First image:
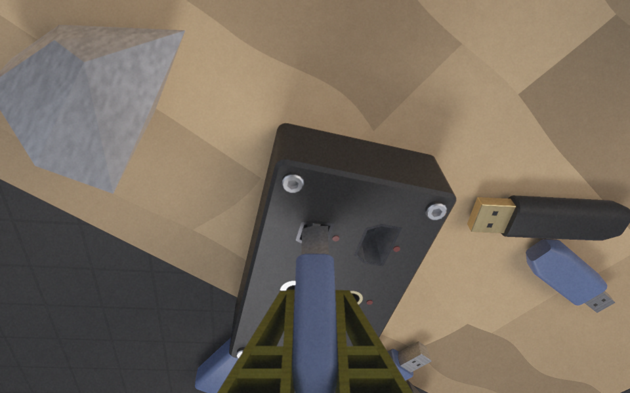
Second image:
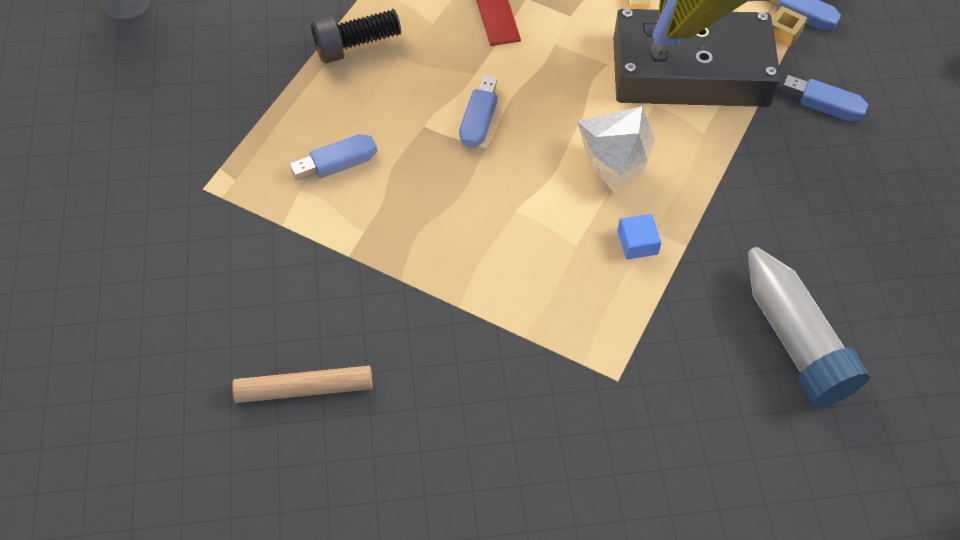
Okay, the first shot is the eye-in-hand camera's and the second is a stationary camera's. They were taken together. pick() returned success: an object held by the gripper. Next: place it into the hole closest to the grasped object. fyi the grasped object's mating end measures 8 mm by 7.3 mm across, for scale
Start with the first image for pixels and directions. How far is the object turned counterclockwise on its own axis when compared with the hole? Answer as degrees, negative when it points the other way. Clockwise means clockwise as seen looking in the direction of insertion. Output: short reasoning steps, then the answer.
Across its tip, its midline runs from (302, 234) to (327, 234)
Matched to the hole, that would run from (302, 232) to (327, 236)
So it's rolled about 15° counterclockwise
Answer: 15
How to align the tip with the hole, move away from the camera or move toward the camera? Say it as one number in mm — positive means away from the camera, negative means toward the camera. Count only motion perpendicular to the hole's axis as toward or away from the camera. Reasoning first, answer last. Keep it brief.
The first image: tip at (315, 234), hole at (314, 234)
The second image: tip at (658, 54), hole at (659, 55)
Let g be the gap along the axis, d the offset away from the first image's camera, and s the offset to the right in the first image
s ≈ 0.2 mm
In the first image it looks 0.1 mm out along the axis: 0.65 g + 0.76 d = 0.1
In the second image it looks -0.6 mm across the axis (right is positive): 0.87 d - 0.5 s = -0.6
Solving: g = 0.8 mm, d = -0.6 mm
Answer: 0.6
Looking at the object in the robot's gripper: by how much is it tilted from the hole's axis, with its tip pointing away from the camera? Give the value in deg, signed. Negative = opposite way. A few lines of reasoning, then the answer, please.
If it were straight, the object would be seen about 41° from end-on
It's seen about 51° from end-on
Its tail end leans 51 - 41 = 10° away from the camera, so its tip points toward the camera
Answer: -10
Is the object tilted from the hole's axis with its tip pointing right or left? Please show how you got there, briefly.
Tip at (315, 234)
30 mm back along its center line: (315, 331)
If it were straight, that would be at (320, 319)
The difference has a component of 6.6 px left
At about 4.26 px/mm, that's 6.6 / 4.26 = 1.5 mm
Its tail end leans asin(1.5 / 30) = 3° that way, so its tip points right
Answer: Right
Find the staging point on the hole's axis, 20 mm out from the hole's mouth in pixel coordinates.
(317, 285)
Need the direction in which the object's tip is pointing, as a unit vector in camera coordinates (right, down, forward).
[0.00, -0.71, 0.70]
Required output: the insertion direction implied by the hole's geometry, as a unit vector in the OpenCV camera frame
[-0.04, -0.58, 0.81]
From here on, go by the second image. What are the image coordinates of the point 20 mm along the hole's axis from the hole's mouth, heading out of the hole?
(664, 29)
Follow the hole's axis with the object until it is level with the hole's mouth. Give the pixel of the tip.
(658, 55)
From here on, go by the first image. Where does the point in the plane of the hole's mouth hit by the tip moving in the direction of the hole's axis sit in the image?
(314, 232)
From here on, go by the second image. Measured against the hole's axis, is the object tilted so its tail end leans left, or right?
Right
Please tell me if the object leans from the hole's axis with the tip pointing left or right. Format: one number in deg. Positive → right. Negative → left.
-10
